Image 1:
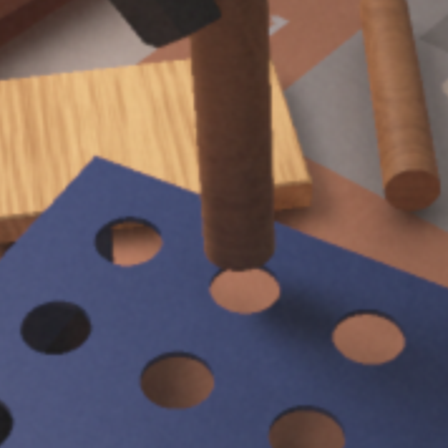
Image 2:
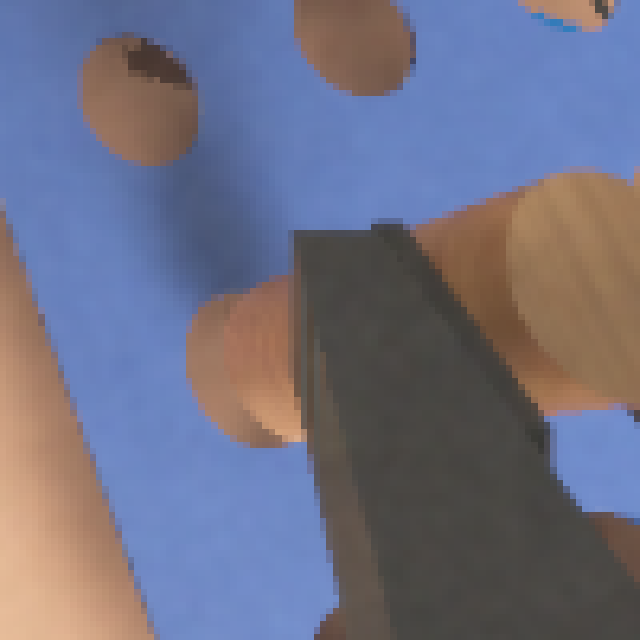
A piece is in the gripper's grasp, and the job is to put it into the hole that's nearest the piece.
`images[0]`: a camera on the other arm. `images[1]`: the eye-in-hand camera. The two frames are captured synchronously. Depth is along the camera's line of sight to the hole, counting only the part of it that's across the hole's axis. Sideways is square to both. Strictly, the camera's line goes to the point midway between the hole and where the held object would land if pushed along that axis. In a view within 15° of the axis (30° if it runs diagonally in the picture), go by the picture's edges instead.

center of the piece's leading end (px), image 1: (239, 247)
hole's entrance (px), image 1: (245, 286)
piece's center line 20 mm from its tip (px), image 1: (235, 157)
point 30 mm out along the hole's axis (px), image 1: (247, 162)
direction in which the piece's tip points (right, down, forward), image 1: [0.07, 0.73, 0.68]
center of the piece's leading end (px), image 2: (293, 359)
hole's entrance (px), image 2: (252, 368)
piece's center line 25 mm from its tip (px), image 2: (382, 338)
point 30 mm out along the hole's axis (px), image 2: (349, 312)
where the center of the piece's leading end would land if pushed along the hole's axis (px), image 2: (262, 376)
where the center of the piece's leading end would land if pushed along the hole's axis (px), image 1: (239, 287)
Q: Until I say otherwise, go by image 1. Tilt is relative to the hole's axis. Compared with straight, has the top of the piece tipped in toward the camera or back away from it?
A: It has tipped 3.9 degrees back away from the camera.
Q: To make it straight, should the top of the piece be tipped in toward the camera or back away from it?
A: It should be tipped 3.9 degrees in toward the camera.
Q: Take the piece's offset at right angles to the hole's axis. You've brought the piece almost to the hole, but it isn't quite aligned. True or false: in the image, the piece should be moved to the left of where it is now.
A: False
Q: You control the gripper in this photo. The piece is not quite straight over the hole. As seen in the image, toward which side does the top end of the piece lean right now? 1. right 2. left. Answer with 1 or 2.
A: 2
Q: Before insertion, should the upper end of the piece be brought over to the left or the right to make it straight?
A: right
